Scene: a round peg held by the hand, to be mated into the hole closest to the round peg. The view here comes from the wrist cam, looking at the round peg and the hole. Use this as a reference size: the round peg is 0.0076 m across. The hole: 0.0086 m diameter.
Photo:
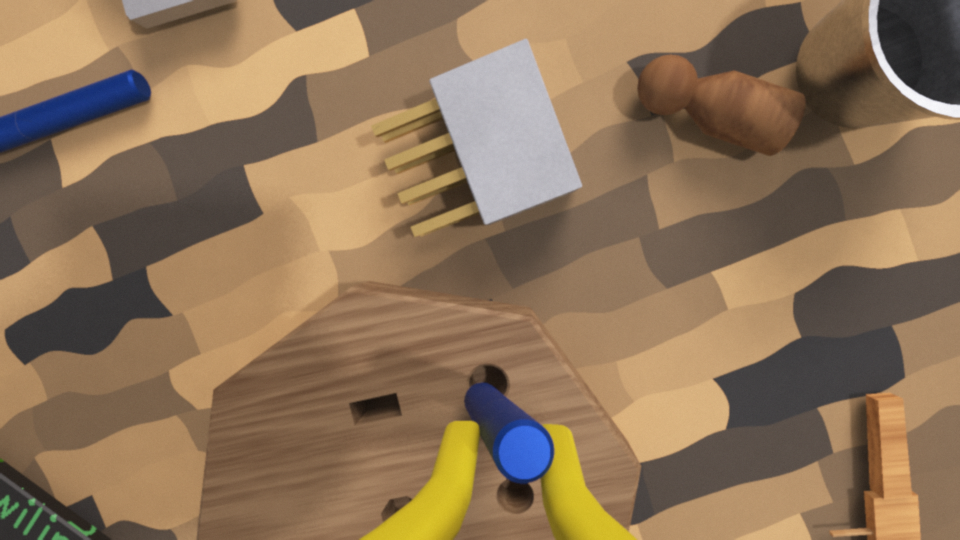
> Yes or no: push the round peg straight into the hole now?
No. Swing the round peg's rear end 7 deg to the left and 12 deg away from the viewer, pivoting on its tip. Shift the round peg 0.8 mm to the right and 2.4 mm toward the viewer. Then guide it straight in.

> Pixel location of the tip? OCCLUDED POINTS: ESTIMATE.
[481, 400]

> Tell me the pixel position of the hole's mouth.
[488, 384]

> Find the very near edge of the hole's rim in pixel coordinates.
[491, 366]

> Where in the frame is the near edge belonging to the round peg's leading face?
[483, 385]

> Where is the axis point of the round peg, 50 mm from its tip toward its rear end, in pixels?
[520, 447]

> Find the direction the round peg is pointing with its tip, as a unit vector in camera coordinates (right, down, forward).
[-0.08, 0.11, 0.99]

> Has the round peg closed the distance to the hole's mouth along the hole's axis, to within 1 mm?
No

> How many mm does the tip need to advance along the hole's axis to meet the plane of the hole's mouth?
4.0 mm

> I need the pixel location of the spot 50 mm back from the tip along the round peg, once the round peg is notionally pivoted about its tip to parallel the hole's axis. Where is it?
[457, 523]

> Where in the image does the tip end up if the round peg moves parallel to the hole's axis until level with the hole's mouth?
[482, 394]
